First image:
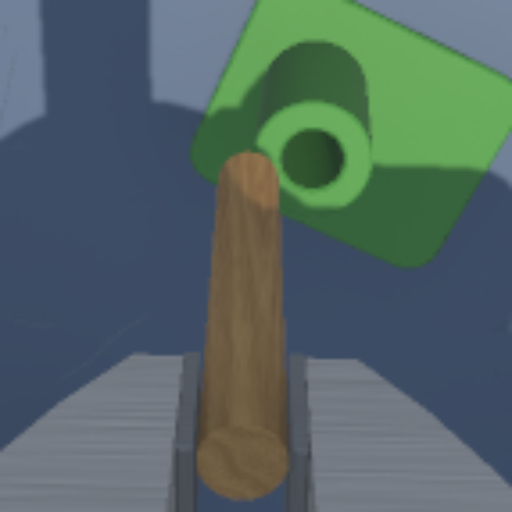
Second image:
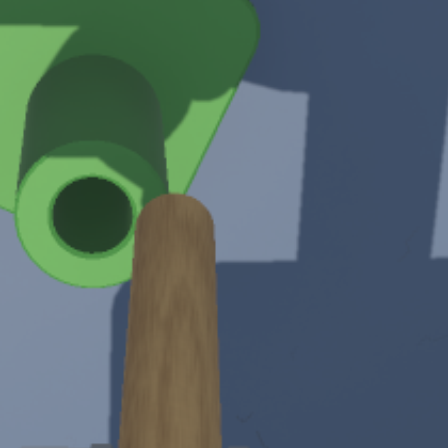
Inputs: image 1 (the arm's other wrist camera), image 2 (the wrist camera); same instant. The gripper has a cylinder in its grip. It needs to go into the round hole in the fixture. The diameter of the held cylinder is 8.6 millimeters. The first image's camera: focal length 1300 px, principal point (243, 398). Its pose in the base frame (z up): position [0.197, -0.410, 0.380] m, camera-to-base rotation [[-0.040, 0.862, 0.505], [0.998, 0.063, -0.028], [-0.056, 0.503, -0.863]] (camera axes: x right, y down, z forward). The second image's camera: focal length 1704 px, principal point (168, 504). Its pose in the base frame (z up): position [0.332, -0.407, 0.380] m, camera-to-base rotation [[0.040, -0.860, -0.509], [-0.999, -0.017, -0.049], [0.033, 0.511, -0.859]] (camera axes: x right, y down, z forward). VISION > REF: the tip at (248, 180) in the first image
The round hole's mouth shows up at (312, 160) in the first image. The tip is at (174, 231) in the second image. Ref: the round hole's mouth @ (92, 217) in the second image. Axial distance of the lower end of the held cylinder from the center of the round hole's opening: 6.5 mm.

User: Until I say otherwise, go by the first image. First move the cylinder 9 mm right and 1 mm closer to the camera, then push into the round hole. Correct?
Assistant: Not yet. Swing the cylinder's back end 3 degrees left, pivoting on its tip. Then make that move, and push it straight in.
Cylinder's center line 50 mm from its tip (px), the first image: (244, 346)
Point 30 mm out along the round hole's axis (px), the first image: (310, 242)
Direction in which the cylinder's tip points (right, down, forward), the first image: [0.01, -0.51, 0.86]
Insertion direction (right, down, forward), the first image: [0.06, -0.50, 0.86]
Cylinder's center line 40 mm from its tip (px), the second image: (171, 398)
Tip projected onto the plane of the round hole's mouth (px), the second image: (172, 209)
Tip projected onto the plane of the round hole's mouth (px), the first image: (250, 165)
